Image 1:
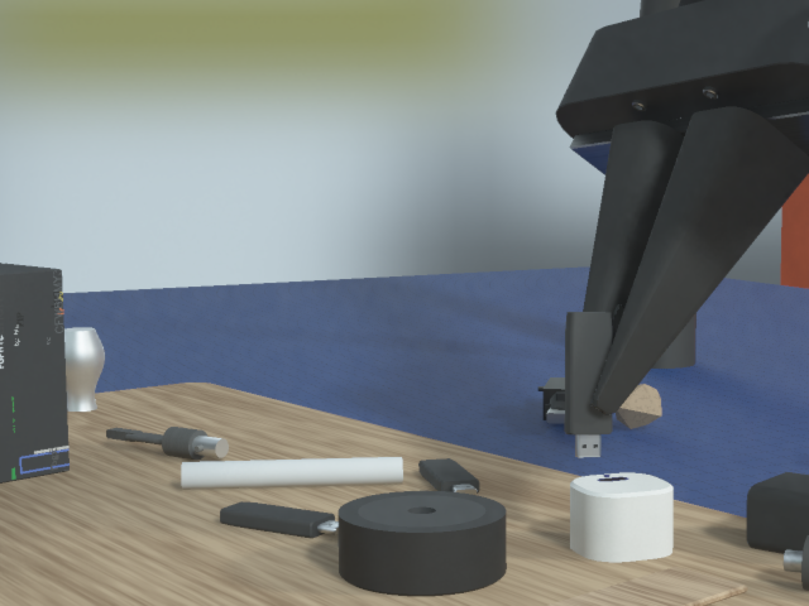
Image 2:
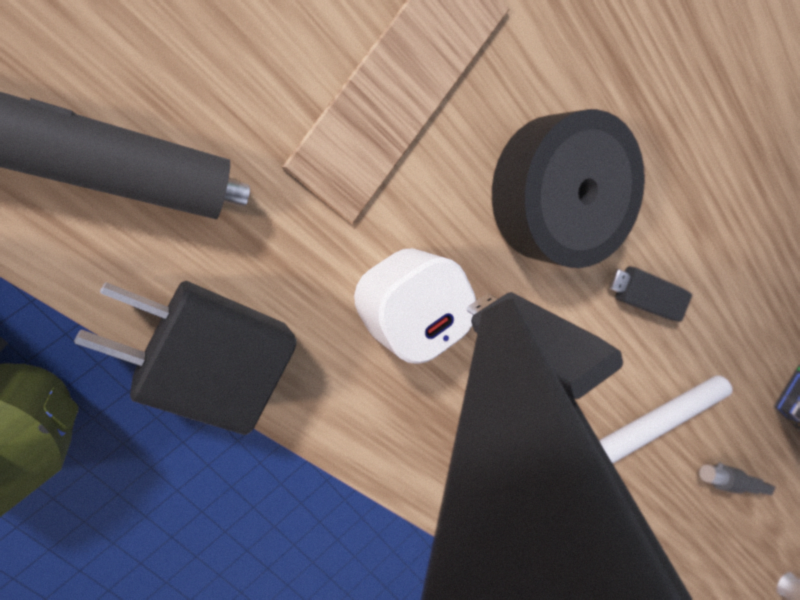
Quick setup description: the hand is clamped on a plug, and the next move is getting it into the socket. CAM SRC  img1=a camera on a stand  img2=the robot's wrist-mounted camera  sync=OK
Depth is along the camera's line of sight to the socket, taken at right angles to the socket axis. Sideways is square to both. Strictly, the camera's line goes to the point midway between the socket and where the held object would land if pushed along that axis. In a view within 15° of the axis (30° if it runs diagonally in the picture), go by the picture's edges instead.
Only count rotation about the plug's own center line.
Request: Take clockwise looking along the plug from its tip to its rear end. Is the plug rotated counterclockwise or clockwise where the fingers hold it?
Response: counterclockwise
